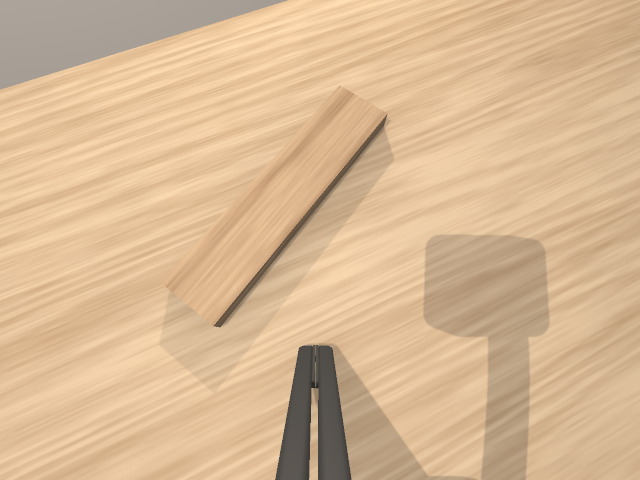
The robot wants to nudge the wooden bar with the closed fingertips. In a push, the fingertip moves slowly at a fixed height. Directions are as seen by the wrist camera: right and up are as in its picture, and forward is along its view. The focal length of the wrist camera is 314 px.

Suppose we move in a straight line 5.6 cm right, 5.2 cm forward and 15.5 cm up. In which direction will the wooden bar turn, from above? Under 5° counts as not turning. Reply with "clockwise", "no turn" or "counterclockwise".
no turn
